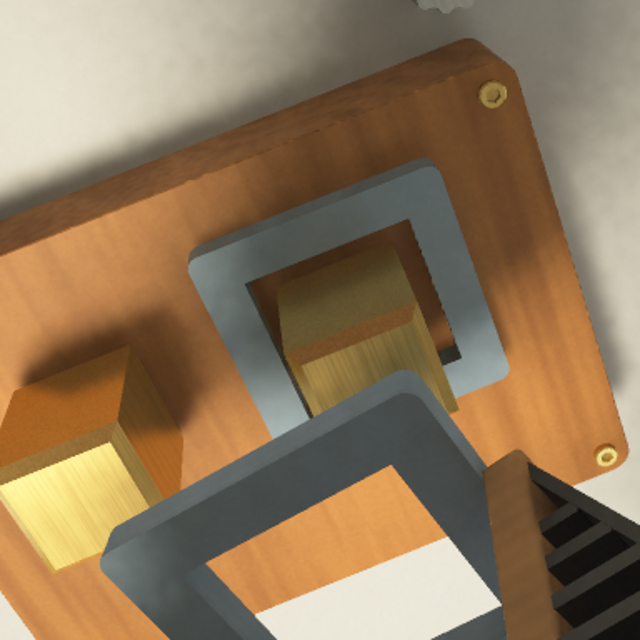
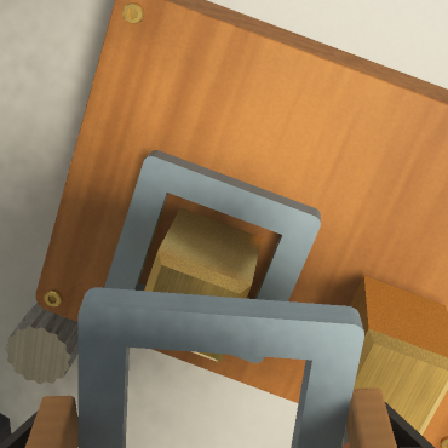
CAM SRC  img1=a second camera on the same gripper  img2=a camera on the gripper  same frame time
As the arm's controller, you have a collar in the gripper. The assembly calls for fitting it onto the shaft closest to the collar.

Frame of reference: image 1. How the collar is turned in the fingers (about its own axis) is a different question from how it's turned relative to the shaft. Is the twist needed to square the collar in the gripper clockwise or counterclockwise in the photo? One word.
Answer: counterclockwise
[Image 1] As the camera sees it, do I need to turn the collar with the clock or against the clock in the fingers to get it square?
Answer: against
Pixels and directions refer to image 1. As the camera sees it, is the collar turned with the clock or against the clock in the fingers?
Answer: with
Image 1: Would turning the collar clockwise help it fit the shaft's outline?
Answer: Yes.
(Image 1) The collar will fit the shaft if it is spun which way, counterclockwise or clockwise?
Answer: clockwise
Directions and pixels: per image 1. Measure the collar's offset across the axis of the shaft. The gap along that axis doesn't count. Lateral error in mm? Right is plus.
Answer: -9.1 mm
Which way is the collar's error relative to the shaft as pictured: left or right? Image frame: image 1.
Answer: Left
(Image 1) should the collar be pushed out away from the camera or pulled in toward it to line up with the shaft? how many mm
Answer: pulled in toward the camera, 6.7 mm
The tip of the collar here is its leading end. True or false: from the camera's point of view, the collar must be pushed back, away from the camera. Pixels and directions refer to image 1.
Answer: False
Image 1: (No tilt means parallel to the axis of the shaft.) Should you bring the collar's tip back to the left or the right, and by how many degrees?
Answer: The left, 9°
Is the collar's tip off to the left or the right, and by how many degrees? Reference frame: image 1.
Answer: The right, 9°
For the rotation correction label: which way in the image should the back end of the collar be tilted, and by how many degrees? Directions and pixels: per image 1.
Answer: Right, 9°
